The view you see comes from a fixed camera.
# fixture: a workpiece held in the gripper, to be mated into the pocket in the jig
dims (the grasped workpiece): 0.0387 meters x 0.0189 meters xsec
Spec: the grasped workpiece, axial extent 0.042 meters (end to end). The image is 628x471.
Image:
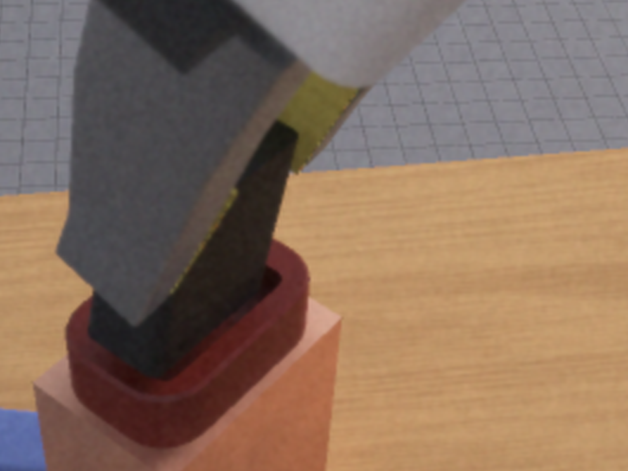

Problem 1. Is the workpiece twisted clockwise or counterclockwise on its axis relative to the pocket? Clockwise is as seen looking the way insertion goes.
Counterclockwise
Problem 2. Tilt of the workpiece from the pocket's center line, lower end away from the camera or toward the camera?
Toward
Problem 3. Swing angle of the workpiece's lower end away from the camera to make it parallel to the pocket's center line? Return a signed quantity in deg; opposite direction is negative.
3
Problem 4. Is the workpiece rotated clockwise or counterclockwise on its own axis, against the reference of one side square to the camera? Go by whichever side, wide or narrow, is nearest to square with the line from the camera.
Clockwise
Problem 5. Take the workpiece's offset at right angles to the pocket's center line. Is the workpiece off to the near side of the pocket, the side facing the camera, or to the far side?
near
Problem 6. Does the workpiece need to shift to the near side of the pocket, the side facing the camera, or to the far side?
far
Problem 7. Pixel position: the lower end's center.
(176, 309)
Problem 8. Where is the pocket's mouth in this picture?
(193, 306)
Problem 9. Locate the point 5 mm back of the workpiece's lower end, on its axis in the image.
(179, 292)
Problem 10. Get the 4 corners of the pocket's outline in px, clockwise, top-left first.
(94, 337), (218, 235), (288, 277), (166, 386)
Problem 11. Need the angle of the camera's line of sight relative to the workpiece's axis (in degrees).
45°
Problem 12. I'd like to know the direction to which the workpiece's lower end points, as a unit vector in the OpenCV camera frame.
[-0.17, 0.74, 0.66]
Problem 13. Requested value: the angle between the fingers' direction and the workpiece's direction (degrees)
20°
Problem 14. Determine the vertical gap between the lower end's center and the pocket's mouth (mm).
3.5 mm
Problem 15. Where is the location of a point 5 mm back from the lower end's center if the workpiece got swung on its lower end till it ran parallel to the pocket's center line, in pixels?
(175, 293)
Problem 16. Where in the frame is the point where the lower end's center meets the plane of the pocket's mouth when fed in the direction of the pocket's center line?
(176, 320)
